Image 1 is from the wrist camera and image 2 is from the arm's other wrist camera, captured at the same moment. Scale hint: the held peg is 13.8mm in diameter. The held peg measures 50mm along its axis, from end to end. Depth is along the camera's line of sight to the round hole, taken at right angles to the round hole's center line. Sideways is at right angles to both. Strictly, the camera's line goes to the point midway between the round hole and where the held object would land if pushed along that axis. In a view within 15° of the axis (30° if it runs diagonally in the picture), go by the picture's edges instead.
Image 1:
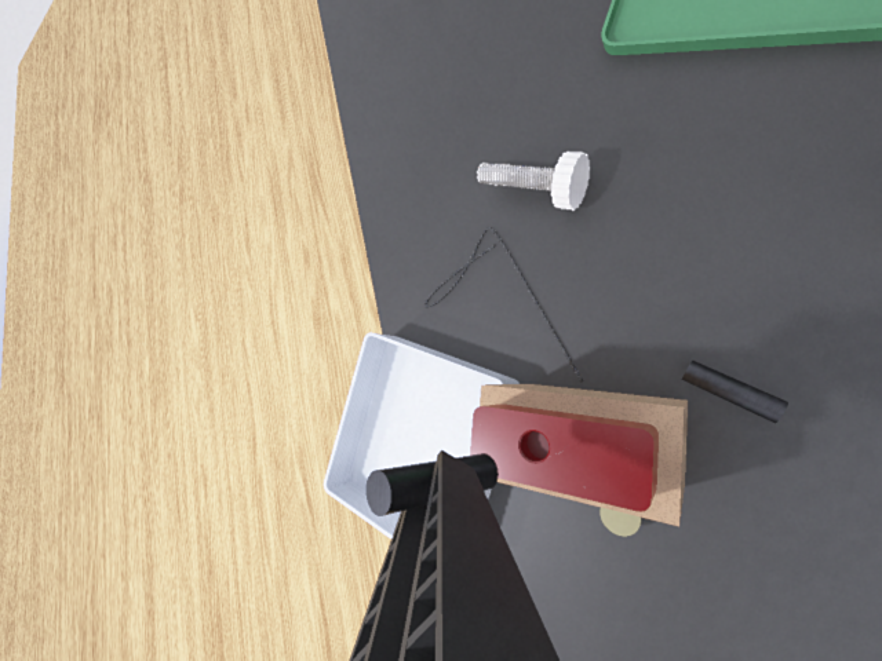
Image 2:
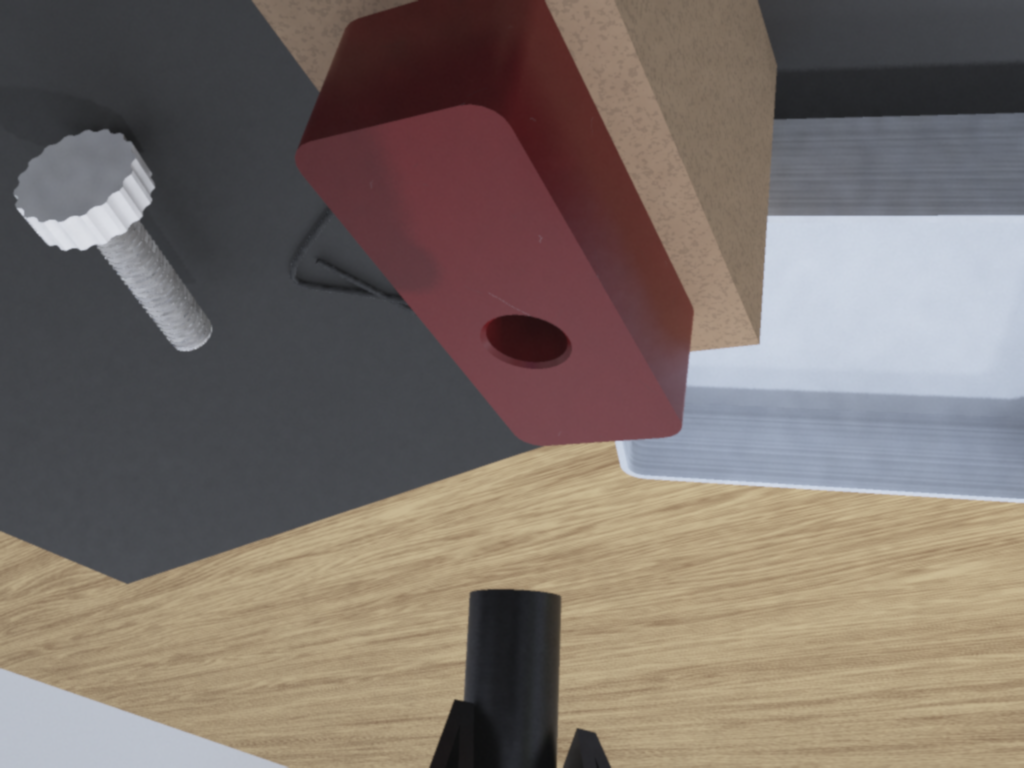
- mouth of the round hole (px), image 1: (533, 446)
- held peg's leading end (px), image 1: (484, 471)
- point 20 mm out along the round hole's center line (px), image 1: (518, 452)
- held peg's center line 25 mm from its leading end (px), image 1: (438, 480)
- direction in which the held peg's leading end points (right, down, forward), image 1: [0.74, 0.09, 0.67]
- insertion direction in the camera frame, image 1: [0.53, 0.11, 0.84]
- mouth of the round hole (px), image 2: (525, 342)
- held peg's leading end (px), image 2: (515, 595)
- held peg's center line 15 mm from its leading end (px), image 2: (511, 699)
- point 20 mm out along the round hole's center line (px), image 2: (504, 443)
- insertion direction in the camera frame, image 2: [0.18, -0.83, 0.52]
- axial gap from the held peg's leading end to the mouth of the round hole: 44 mm
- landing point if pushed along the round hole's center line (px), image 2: (560, 353)
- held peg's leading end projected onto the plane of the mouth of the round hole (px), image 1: (524, 454)
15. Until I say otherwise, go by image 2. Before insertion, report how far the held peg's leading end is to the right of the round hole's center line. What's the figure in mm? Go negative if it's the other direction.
6
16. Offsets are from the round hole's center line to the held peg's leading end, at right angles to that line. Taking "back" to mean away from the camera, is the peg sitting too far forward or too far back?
too far back
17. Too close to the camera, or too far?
Too far.
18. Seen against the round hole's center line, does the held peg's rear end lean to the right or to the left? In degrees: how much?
8.4° right
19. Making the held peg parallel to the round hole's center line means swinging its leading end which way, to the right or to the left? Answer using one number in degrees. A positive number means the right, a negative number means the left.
8.4
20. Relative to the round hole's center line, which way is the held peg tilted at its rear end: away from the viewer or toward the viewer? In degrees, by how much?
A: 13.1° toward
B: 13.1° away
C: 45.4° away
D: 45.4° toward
B
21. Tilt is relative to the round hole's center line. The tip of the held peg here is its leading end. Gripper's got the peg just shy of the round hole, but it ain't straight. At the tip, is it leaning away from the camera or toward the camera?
Toward
